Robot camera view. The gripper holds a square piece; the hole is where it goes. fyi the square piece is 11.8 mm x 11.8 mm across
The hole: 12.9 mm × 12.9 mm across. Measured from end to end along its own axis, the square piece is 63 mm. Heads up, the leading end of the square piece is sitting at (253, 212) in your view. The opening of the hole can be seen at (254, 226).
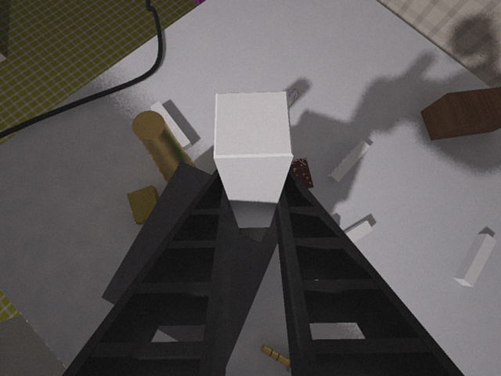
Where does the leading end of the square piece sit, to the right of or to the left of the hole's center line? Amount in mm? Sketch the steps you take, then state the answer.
Leading end at (253, 212), hole at (254, 226)
Gap along the axis ≈ 40.2 mm
Pushed straight in, it lands at (254, 225)
Its miss has a component of 0.5 px to the left
Scale that way ≈ 1.8 px/mm
Offset = 0.5 / 1.8 = 0.3 mm
Answer: left, 0.3 mm

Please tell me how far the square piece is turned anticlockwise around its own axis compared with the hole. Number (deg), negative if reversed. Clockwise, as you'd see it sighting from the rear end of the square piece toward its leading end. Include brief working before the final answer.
Across its leading end, its midline runs from (239, 213) to (268, 212)
Matched to the hole, that would run from (240, 206) to (267, 218)
So it's rolled about 26° anticlockwise
Answer: 26

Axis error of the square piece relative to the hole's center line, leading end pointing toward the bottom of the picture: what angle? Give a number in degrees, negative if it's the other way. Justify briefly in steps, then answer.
Leading end at (253, 212)
50 mm back along its center line: (253, 158)
If it were straight, that would be at (253, 170)
The difference has a component of 11.4 px toward the top of the picture
At about 4.55 px/mm, that's 11.4 / 4.55 = 2.5 mm
Its rear end leans asin(2.5 / 50) = 3° that way, so its leading end points toward the bottom of the picture
Answer: 3
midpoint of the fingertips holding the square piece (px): (253, 175)
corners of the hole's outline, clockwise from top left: (248, 211), (269, 221), (260, 242), (239, 232)
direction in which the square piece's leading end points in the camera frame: [0.02, 0.35, 0.94]
